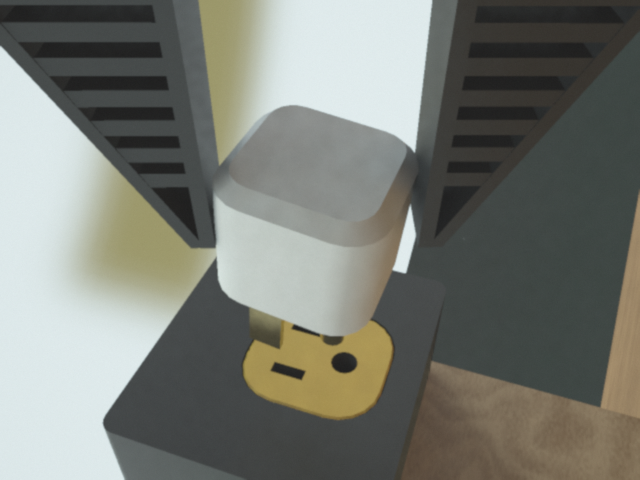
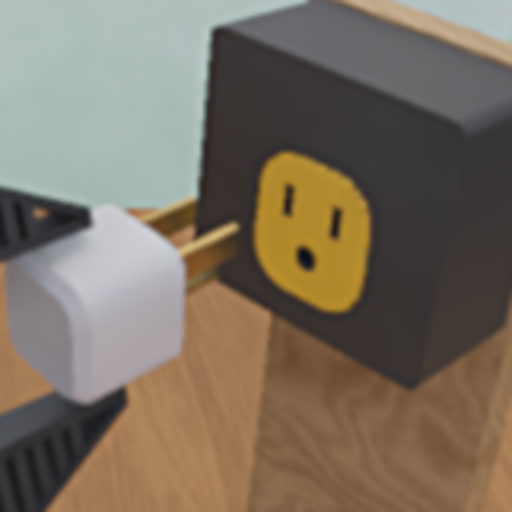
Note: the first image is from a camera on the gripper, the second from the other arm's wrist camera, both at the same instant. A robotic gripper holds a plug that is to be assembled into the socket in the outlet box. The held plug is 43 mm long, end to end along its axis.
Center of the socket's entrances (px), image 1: (319, 355)
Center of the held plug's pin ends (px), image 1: (304, 326)
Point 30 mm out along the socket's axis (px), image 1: (320, 258)
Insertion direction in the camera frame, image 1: [-0.02, 0.75, 0.66]
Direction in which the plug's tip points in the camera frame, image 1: [-0.09, 0.68, 0.73]
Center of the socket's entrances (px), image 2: (309, 233)
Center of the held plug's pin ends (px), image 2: (213, 245)
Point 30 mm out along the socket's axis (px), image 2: (207, 281)
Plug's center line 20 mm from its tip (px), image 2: (135, 283)
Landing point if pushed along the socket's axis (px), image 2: (278, 216)
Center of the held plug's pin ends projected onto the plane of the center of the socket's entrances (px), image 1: (304, 385)
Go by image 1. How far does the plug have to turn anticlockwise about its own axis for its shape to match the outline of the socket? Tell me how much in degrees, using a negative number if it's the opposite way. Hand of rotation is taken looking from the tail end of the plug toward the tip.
2
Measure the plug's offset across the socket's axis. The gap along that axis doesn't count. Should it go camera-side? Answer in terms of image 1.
No.
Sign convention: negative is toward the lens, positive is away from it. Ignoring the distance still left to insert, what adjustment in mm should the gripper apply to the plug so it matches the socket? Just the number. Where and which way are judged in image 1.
8.0
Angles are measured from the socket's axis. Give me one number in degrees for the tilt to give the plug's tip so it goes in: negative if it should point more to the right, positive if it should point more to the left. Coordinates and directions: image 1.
-4°
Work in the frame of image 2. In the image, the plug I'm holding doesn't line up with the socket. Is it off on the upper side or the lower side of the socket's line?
upper
